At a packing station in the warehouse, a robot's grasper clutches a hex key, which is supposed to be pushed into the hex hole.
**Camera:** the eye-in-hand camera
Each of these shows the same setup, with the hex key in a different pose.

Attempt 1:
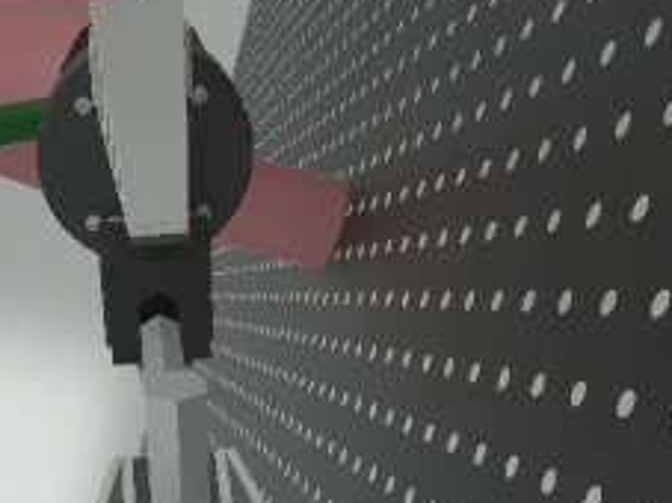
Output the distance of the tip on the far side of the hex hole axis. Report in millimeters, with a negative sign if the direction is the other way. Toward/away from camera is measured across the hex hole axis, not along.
0
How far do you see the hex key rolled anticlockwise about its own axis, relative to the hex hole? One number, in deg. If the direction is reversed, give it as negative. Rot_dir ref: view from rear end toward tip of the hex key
0
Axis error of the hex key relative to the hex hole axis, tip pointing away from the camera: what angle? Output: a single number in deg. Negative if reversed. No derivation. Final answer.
0

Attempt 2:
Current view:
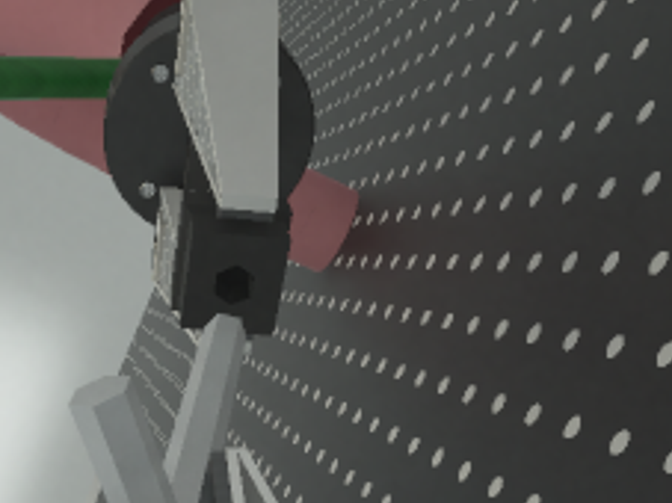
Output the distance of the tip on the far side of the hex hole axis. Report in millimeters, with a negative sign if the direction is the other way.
-1
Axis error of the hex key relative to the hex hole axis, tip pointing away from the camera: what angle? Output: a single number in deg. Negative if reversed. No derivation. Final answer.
3
